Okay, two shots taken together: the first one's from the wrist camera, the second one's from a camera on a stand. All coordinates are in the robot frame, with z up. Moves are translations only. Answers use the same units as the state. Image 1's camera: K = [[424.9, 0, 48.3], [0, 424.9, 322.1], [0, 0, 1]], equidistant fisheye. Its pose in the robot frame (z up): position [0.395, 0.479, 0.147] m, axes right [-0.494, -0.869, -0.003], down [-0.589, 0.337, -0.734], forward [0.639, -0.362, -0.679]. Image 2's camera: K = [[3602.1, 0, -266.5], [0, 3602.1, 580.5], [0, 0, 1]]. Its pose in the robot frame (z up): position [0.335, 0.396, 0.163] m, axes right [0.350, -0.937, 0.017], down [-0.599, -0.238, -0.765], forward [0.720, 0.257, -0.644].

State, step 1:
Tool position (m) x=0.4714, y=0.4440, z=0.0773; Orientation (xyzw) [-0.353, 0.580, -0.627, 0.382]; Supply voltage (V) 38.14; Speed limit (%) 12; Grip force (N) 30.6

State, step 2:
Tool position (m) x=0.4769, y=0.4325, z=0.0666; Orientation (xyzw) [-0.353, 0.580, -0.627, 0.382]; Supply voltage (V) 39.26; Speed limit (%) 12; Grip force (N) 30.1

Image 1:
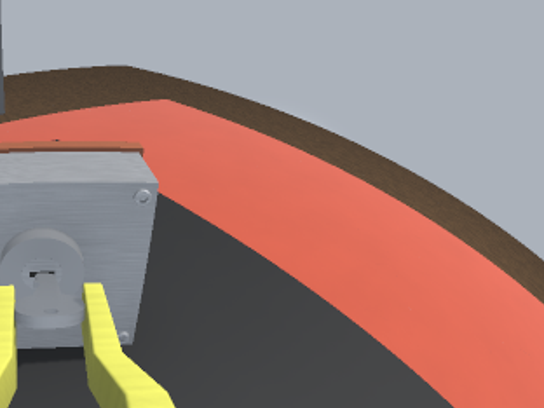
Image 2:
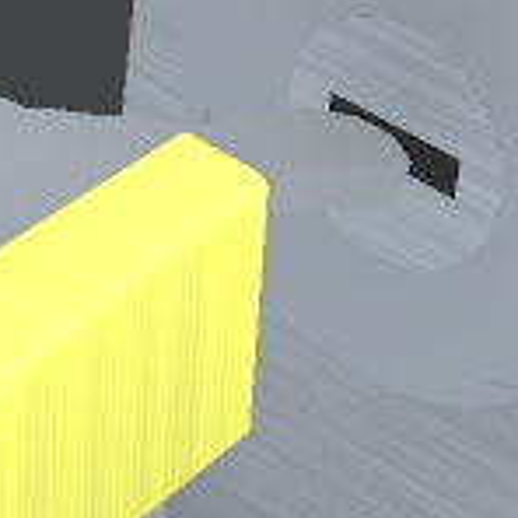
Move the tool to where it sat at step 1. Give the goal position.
x=0.4714, y=0.4440, z=0.0773
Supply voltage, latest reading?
39.26 V
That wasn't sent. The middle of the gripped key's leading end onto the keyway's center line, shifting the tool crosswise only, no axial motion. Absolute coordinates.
x=0.4769, y=0.4325, z=0.0657
